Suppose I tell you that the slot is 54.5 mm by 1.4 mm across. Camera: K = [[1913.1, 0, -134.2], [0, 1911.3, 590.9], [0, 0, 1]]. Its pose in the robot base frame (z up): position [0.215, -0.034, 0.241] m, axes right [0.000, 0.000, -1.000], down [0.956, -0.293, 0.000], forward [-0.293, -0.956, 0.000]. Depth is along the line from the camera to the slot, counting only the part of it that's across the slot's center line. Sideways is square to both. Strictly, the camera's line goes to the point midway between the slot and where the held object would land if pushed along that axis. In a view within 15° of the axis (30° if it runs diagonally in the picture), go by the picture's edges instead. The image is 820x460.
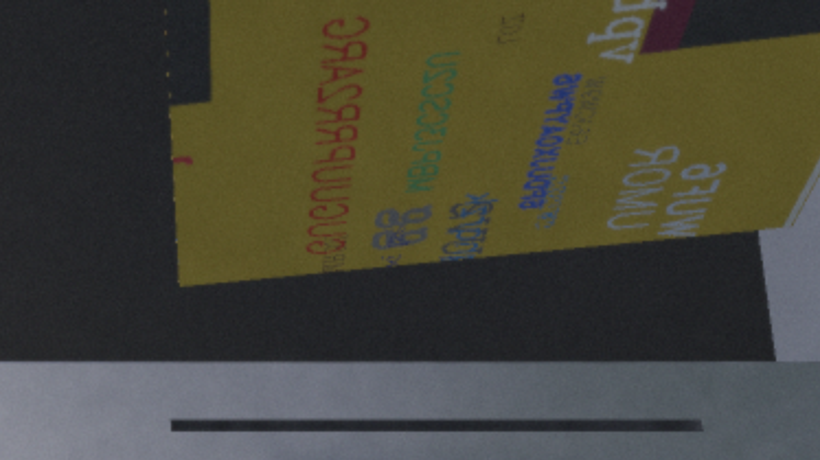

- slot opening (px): (436, 425)
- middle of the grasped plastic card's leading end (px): (477, 254)
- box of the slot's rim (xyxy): [179, 419, 694, 431]
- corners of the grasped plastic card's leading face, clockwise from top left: (193, 277), (773, 220), (775, 229), (194, 286)
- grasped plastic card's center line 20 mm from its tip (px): (506, 135)

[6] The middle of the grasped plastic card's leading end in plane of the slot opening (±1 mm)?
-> no
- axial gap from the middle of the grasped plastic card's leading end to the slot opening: 25.3 mm
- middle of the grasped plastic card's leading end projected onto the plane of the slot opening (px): (409, 412)
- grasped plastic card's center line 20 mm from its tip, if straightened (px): (544, 97)

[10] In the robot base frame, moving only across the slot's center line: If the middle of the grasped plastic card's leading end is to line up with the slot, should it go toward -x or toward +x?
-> +x

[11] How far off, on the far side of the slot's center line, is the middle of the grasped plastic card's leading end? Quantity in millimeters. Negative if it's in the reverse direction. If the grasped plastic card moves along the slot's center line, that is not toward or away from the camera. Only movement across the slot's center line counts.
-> 0.3

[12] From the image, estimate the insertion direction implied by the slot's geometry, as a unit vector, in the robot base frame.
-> [0.21, -0.98, 0.00]

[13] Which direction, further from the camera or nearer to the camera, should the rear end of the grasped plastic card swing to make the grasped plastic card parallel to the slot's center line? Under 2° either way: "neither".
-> further

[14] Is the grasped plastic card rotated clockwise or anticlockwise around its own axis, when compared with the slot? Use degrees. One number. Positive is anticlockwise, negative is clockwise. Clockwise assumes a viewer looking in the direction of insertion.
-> 0

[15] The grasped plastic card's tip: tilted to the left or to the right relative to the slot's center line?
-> right

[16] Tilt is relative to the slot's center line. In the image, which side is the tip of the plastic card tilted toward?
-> Right

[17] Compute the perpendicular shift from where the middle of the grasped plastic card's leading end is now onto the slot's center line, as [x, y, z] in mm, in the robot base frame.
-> [1.7, 0.4, -2.6]

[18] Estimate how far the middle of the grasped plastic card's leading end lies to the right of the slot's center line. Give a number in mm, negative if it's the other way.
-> -3.1
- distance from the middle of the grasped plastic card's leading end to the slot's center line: 3.1 mm
